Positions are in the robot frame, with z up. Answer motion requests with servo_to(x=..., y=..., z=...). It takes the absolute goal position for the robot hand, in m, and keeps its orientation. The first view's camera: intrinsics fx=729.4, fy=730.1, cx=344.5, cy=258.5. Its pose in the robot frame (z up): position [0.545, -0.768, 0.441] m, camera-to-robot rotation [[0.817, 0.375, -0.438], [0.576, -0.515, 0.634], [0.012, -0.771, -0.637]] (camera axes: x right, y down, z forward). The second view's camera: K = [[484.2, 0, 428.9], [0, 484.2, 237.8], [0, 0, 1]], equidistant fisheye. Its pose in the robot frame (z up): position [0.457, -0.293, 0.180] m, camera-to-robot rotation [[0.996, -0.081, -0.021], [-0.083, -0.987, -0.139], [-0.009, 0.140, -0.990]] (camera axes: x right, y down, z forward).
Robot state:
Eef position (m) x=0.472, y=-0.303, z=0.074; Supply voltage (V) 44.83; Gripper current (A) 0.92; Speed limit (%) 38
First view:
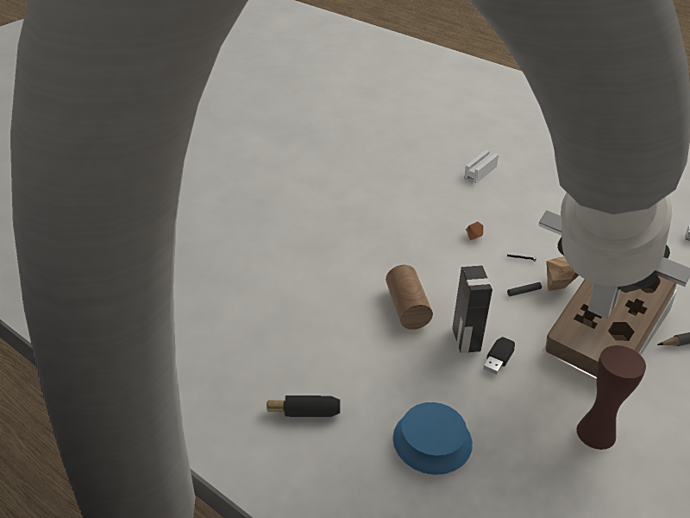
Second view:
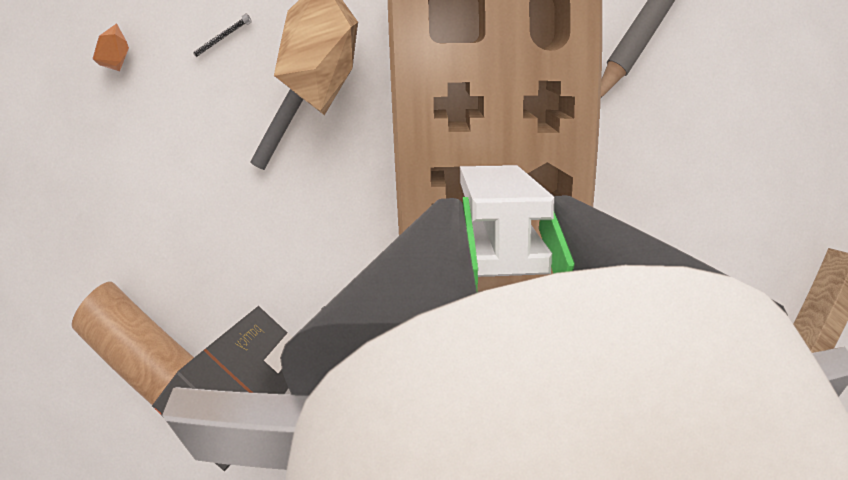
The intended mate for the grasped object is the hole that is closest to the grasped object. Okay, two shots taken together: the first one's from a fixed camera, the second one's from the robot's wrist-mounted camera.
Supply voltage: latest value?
44.83 V
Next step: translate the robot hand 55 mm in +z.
servo_to(x=0.472, y=-0.303, z=0.129)
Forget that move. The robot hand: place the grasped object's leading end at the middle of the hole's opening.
servo_to(x=0.464, y=-0.303, z=0.062)
